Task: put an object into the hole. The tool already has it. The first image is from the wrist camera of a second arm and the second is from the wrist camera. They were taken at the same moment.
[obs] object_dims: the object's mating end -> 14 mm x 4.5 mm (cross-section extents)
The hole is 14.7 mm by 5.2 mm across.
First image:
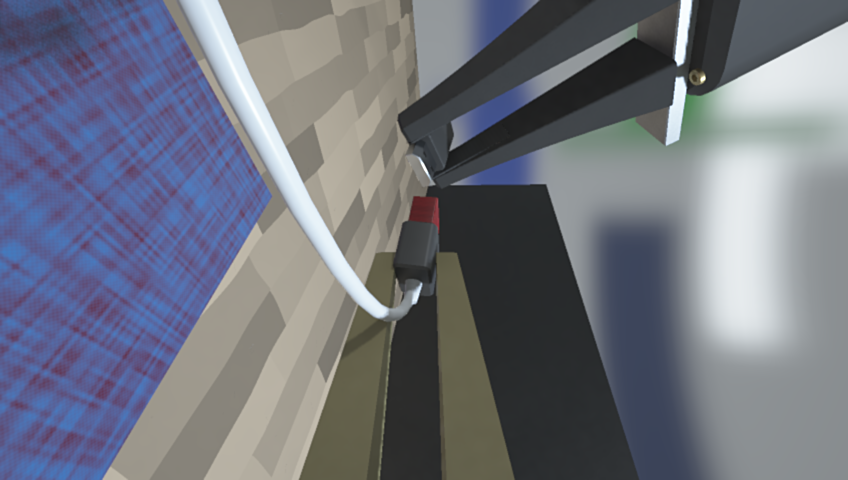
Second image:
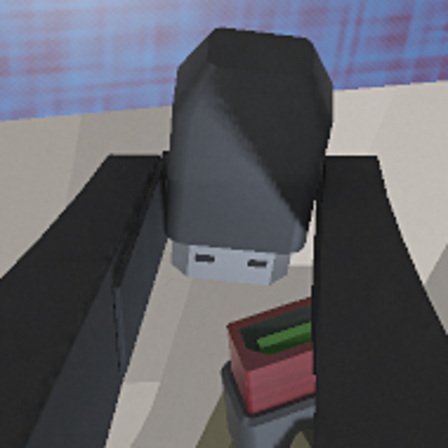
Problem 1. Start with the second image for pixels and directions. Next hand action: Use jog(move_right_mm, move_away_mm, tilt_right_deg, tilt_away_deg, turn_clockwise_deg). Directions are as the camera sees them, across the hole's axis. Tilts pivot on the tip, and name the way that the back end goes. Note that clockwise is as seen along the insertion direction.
jog(8.2, -1.5, -9, 1, -22)
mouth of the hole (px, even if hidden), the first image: (426, 212)
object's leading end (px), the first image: (419, 171)
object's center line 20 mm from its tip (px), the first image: (432, 136)
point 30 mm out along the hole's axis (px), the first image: (439, 148)
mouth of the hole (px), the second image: (299, 326)
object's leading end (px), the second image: (229, 267)
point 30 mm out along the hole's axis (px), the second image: (294, 168)
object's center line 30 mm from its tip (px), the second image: (255, 90)
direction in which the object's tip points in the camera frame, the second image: [-0.15, 0.66, 0.73]
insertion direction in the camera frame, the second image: [0.00, 0.68, 0.74]
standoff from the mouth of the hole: 11 mm
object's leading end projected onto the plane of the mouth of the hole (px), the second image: (235, 322)
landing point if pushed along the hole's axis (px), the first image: (413, 198)
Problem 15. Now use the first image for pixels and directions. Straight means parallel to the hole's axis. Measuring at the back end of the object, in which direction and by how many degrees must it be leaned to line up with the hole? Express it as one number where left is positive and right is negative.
+5°
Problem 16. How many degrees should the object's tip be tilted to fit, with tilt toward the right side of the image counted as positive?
5°
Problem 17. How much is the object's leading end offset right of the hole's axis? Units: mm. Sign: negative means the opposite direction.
-5
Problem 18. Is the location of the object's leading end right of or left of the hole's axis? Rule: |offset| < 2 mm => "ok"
left
